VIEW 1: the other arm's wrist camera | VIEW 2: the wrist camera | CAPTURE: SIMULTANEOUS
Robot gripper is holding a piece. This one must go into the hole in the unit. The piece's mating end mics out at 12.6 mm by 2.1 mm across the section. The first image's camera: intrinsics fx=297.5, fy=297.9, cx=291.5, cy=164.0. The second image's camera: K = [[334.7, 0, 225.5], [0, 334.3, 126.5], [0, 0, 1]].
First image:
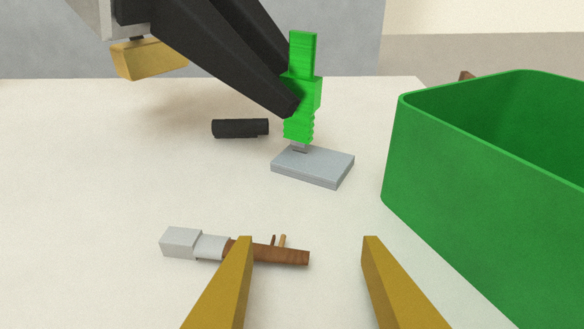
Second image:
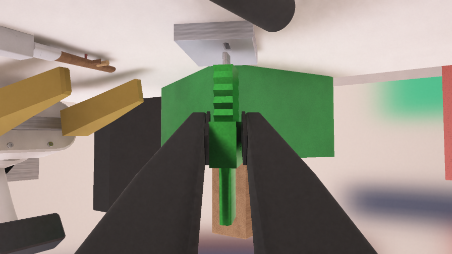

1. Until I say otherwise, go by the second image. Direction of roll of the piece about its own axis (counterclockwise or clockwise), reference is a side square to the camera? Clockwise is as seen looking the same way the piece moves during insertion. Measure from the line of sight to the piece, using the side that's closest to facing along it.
counterclockwise
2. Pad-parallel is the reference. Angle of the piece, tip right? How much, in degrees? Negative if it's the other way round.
-1
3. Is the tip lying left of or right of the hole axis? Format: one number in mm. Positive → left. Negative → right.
0.2
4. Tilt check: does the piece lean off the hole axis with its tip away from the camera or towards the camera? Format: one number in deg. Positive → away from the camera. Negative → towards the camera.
-3
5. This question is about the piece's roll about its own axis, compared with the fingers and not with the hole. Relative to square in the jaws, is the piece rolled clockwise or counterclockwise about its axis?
counterclockwise
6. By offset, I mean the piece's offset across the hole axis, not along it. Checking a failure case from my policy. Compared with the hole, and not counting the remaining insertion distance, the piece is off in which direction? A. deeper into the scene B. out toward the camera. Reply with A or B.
B
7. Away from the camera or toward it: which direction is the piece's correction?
Away from the camera.
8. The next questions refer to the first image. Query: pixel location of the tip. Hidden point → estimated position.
[297, 145]
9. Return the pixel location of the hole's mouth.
[299, 151]
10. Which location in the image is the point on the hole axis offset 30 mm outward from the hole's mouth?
[299, 116]
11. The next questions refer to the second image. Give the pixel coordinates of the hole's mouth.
[226, 46]
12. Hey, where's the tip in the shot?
[226, 54]
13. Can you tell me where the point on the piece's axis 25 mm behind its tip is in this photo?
[227, 104]
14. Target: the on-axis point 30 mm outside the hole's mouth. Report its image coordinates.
[226, 105]
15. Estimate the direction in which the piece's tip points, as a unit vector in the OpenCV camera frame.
[-0.01, -1.00, -0.01]
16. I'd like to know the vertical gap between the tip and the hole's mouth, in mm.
4.2 mm
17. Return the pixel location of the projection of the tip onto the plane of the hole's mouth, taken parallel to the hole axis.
[226, 45]
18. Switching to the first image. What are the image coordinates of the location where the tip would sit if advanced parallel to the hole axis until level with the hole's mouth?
[297, 150]
